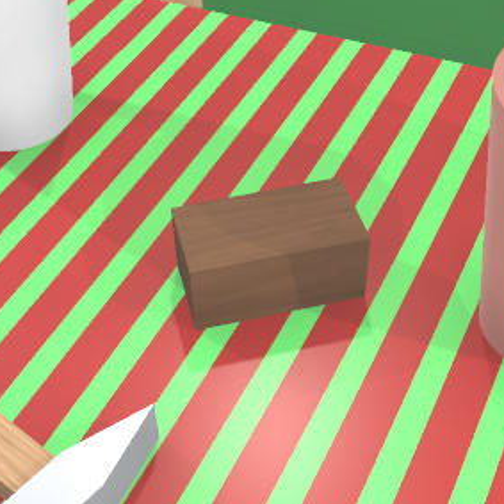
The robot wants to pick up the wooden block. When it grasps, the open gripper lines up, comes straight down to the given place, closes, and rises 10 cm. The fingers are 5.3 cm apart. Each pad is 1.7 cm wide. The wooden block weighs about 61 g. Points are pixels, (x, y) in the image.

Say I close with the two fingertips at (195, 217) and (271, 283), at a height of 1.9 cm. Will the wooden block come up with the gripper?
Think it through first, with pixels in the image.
Way in: a finger hits the wooden block at (290, 253).
Answer: No.
